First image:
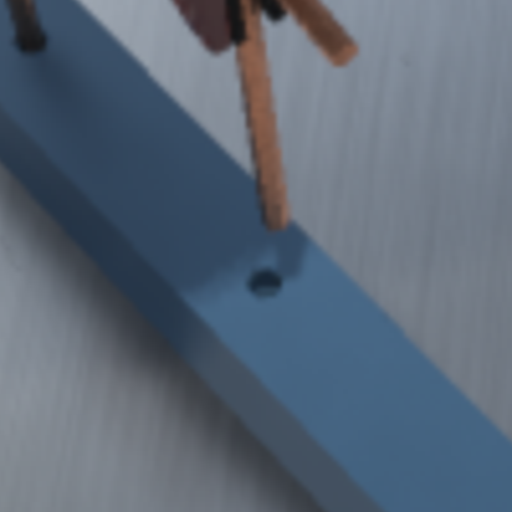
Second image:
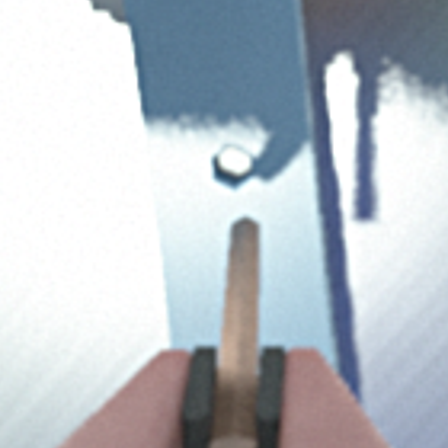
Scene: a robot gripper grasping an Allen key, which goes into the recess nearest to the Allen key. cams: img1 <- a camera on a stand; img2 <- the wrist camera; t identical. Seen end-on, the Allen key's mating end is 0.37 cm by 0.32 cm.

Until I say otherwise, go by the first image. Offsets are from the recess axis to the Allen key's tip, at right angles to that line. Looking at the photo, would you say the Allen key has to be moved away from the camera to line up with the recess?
Yes
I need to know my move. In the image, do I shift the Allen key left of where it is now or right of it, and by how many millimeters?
Left of it, 2.9 mm
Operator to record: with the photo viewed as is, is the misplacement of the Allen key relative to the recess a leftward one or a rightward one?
Rightward
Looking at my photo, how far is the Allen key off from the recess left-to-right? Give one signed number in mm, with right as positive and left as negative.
+2.9 mm
